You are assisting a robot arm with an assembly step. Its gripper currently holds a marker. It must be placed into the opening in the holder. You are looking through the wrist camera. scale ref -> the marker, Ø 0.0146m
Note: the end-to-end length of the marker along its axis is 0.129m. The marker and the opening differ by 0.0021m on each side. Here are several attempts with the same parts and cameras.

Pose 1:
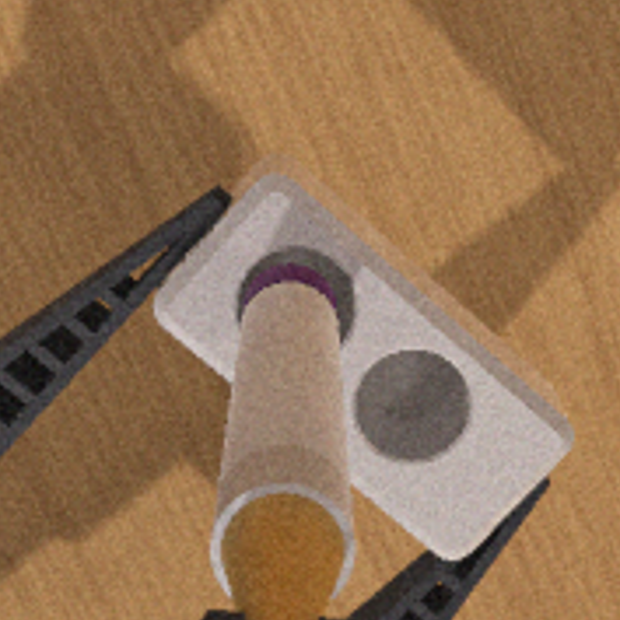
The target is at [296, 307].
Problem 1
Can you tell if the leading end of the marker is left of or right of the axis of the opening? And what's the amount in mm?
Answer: 1 mm left
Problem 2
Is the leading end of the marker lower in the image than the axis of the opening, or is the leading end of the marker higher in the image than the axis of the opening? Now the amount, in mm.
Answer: 1 mm higher
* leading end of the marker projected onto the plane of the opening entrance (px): [290, 303]

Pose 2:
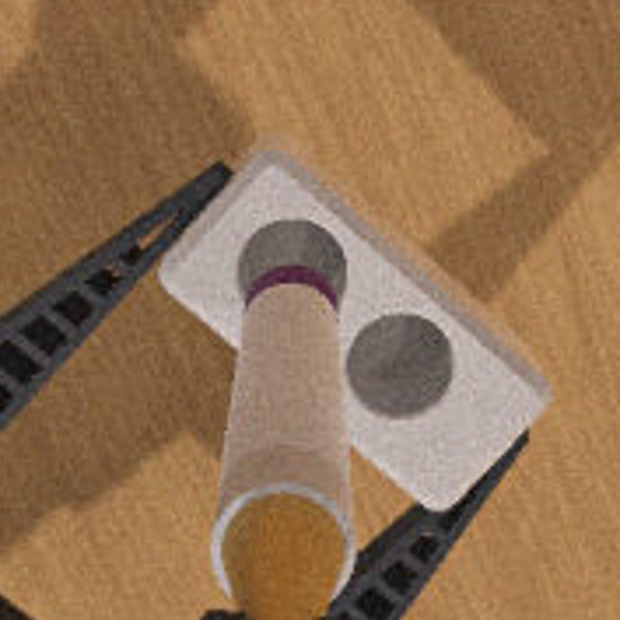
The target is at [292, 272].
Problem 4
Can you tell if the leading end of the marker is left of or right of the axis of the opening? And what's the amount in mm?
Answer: 0 mm
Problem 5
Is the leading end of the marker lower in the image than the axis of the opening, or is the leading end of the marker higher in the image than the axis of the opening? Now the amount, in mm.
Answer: 0 mm
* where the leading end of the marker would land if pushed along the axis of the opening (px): [292, 272]

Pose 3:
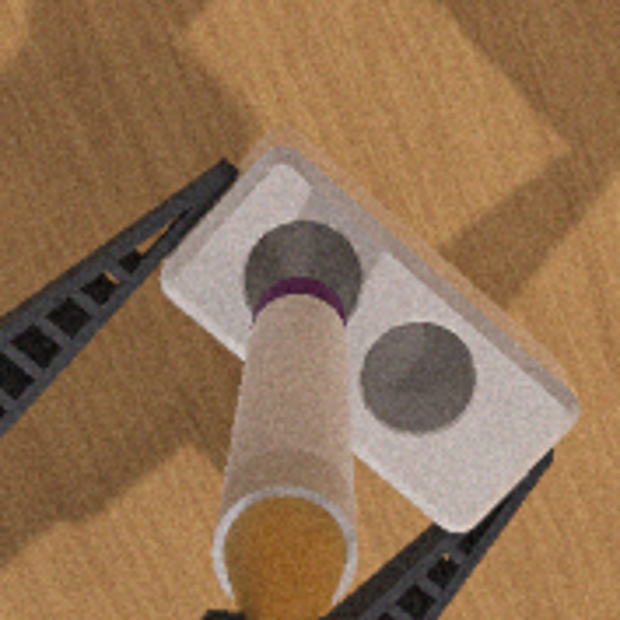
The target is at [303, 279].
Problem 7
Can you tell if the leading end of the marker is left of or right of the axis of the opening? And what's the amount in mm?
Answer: 1 mm left
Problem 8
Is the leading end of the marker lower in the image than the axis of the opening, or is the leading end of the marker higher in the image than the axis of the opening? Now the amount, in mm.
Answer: 5 mm lower
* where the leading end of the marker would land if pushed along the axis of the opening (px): [299, 312]

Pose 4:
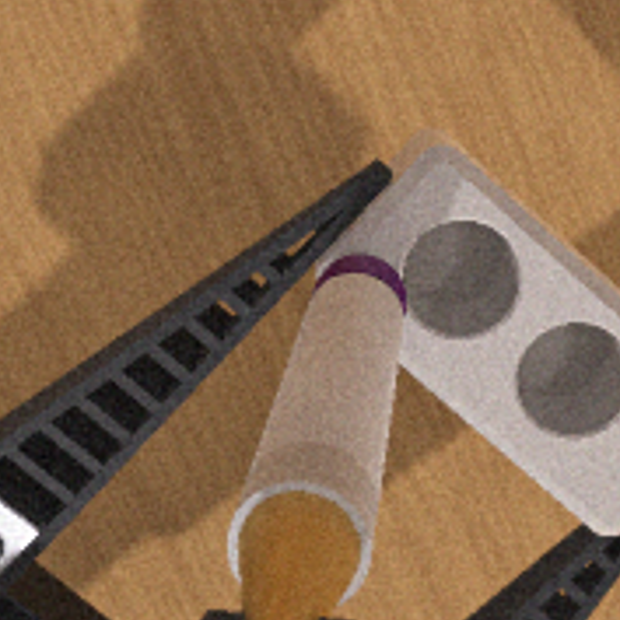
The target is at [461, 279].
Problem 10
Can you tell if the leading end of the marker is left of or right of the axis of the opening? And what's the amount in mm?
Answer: 16 mm left
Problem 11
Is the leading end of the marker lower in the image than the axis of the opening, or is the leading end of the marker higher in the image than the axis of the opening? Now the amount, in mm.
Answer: 2 mm lower
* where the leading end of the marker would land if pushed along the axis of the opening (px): [359, 294]

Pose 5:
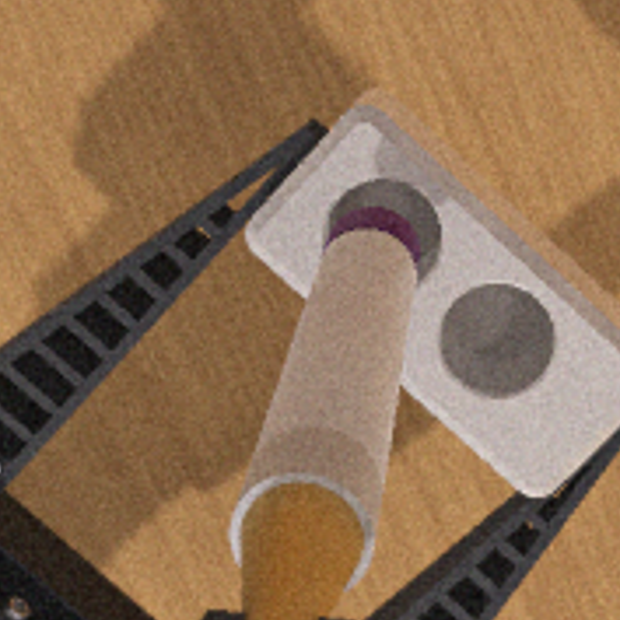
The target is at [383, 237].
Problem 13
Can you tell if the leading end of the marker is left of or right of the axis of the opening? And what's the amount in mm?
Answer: 1 mm left
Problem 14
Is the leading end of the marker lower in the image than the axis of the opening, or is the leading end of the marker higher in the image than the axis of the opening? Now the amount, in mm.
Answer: 0 mm
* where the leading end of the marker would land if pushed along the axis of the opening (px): [379, 235]

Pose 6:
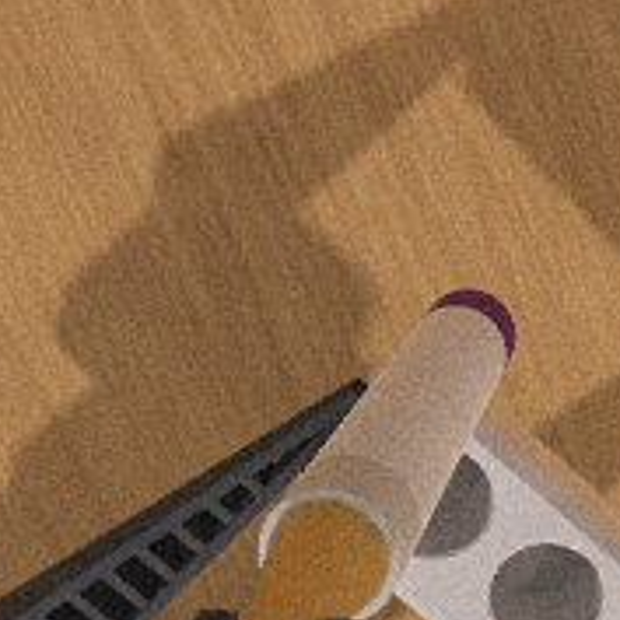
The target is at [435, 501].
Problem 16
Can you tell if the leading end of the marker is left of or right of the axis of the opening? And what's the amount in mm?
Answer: 9 mm right
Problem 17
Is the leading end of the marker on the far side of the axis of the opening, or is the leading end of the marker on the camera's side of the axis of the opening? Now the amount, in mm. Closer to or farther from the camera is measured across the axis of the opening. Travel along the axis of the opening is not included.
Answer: 28 mm to the camera's side
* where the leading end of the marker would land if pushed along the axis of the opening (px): [469, 327]
